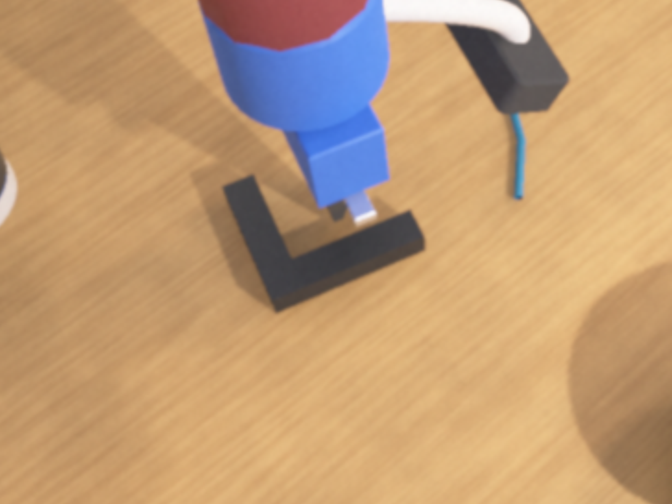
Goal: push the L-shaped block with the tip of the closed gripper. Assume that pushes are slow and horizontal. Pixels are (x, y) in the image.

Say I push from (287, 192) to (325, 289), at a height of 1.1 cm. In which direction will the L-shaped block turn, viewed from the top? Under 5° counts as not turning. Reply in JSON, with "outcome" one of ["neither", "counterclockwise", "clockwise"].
{"outcome": "neither"}
